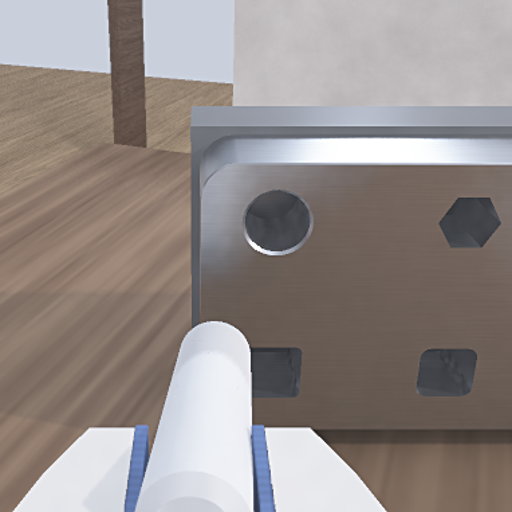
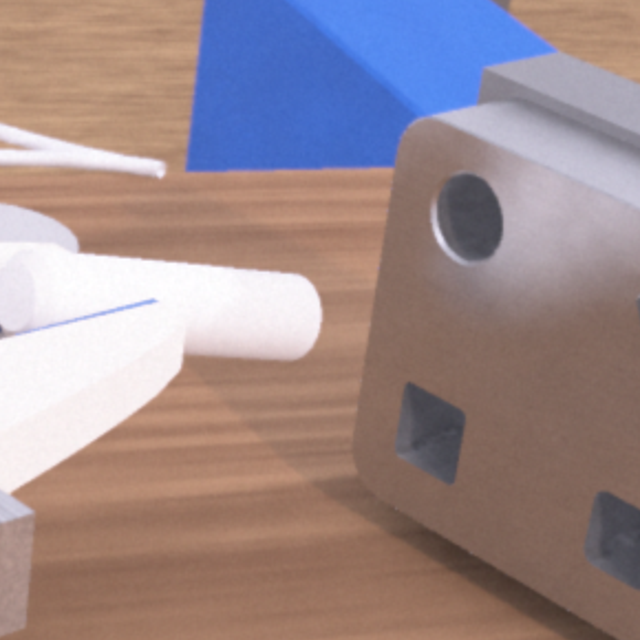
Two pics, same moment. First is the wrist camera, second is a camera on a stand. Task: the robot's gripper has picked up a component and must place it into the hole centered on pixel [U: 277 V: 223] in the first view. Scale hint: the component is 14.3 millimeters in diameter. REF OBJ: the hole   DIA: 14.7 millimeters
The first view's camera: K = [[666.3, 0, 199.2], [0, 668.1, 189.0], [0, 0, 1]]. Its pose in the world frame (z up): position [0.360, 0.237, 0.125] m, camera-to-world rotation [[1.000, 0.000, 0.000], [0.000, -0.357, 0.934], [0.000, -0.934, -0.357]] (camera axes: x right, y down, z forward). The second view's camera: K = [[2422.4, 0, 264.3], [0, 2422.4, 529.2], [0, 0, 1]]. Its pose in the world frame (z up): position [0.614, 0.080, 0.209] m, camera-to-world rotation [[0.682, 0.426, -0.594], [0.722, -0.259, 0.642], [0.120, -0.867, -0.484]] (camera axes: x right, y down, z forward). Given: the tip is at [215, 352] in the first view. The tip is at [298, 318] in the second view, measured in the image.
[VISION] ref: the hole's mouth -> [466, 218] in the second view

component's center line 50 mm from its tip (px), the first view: [197, 490]
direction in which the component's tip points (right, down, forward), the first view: [0.07, -0.11, 0.99]
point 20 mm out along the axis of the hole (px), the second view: [382, 240]
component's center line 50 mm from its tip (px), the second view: [66, 300]
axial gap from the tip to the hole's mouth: 22 mm
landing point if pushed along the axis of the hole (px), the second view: [388, 292]
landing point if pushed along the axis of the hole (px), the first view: [213, 298]
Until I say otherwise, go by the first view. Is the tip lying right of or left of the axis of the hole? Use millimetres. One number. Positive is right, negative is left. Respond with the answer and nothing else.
-17
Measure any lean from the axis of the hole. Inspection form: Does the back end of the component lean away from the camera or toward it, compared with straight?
The back end leans 14.7° toward the camera.
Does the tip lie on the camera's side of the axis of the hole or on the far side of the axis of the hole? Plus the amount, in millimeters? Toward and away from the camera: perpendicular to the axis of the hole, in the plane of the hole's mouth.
far side, 17 mm
